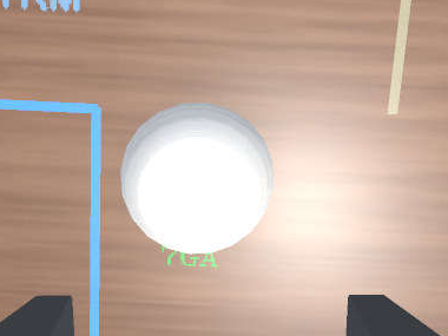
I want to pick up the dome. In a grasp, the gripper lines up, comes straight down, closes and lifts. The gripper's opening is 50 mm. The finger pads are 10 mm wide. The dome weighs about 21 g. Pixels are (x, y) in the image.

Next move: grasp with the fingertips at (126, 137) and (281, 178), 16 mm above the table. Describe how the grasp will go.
It slips out of the fingers as they lift.
